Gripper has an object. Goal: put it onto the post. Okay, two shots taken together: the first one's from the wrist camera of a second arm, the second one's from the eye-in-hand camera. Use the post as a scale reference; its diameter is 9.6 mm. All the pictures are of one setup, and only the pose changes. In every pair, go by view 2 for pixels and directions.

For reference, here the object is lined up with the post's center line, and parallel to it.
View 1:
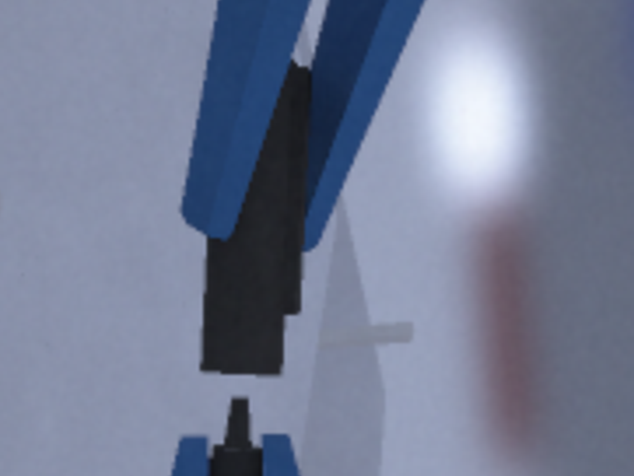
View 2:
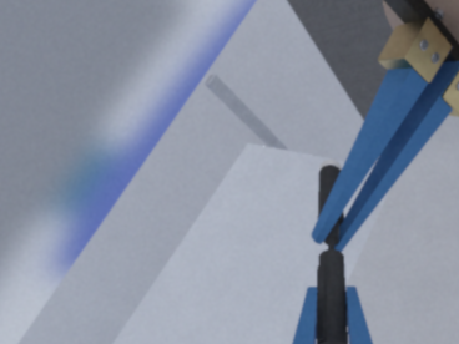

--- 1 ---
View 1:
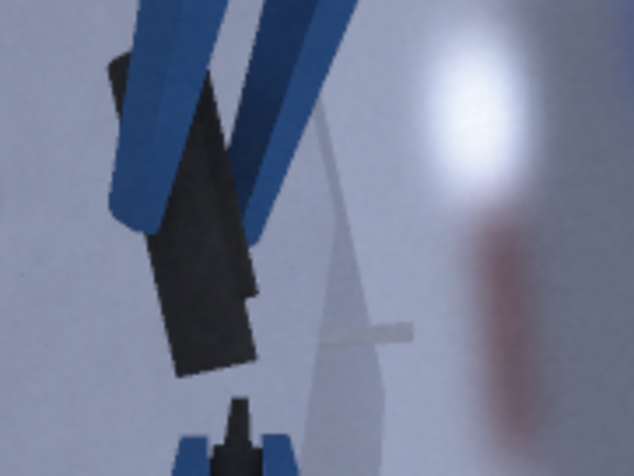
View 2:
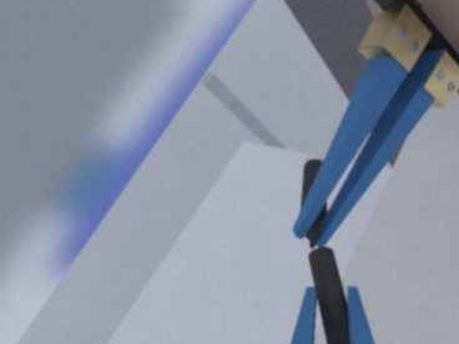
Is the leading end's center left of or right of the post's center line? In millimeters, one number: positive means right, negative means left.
5
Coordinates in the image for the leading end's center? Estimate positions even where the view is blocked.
x=320, y=253
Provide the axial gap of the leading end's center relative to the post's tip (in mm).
4

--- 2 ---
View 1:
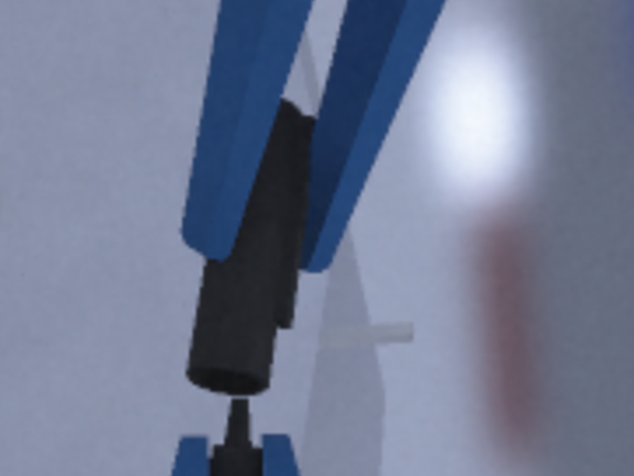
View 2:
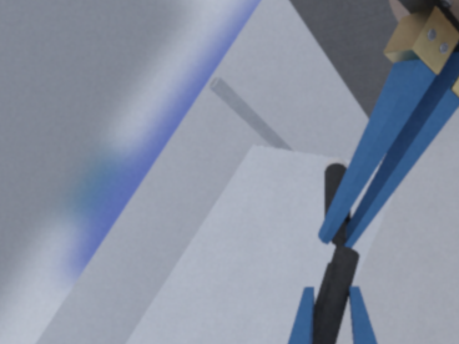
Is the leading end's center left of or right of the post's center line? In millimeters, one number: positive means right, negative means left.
4
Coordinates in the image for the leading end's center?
x=347, y=252
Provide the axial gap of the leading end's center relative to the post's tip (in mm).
3

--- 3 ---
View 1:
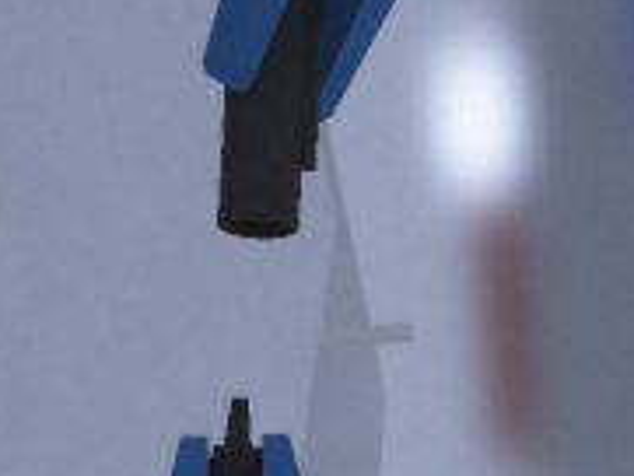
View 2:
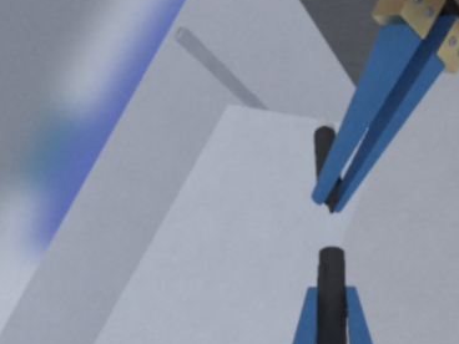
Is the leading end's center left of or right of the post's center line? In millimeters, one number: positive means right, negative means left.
-2
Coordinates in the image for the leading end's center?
x=331, y=252
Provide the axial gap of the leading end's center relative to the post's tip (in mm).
29
